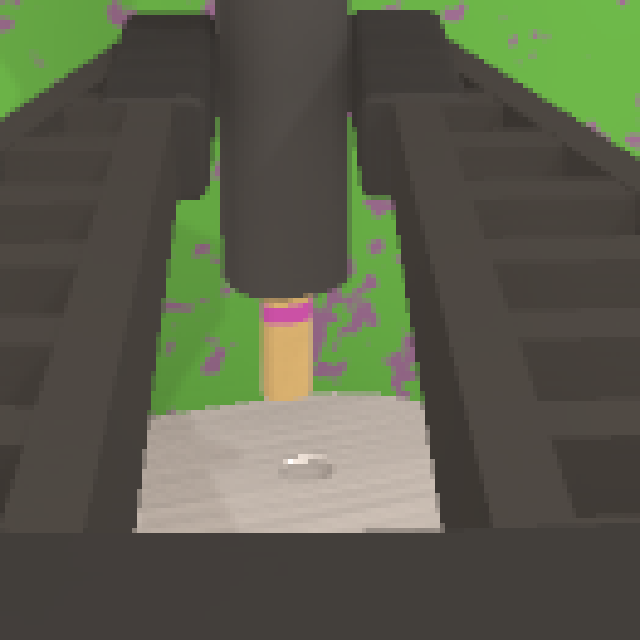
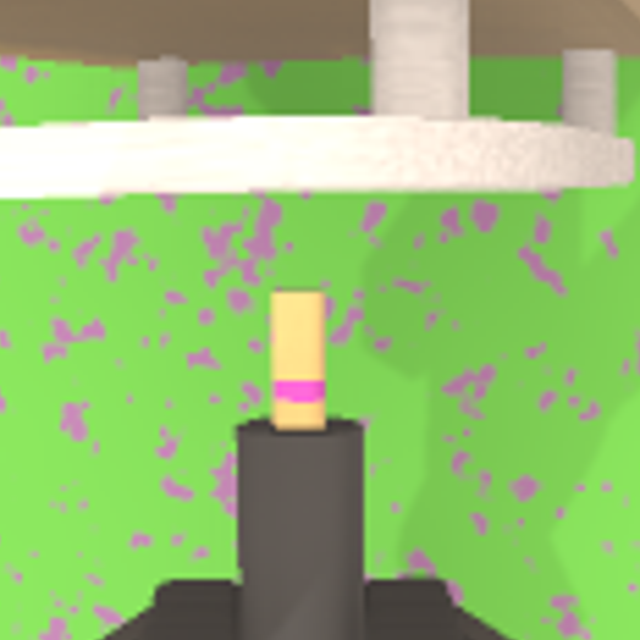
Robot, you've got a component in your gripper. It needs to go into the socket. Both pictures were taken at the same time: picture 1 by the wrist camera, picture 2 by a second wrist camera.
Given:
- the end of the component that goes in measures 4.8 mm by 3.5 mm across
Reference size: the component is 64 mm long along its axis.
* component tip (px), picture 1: (286, 392)
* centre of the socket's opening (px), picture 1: (307, 468)
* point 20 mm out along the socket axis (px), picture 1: (306, 284)
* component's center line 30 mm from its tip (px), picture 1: (283, 88)
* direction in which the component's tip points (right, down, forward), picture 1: [0.01, 0.95, 0.30]
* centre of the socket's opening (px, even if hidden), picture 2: (275, 181)
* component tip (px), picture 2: (297, 291)
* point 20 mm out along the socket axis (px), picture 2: (278, 398)
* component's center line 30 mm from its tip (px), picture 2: (301, 612)
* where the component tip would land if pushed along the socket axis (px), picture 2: (296, 181)
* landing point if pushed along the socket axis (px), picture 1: (287, 481)
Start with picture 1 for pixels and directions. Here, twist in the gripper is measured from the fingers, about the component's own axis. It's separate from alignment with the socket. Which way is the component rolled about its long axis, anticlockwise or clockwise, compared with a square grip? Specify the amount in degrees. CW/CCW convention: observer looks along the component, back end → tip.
Can't tell exactly from this view: probably between 3° anticlockwise and 48° anticlockwise. I'd look again from closer, or from another side.
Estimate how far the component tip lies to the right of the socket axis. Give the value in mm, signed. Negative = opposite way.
-2
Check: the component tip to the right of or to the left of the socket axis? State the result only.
left
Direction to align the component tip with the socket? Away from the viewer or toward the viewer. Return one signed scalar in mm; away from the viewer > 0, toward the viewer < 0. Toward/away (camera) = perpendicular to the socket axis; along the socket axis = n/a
2
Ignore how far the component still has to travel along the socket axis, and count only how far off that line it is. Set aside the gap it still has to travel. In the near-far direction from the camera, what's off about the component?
It's too near the camera.
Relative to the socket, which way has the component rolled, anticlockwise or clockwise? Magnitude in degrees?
Can't tell exactly from this view: somewhere between 25° clockwise and 20° anticlockwise. A closer look or another angle would help.
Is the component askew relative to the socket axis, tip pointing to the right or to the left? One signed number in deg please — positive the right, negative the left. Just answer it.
0
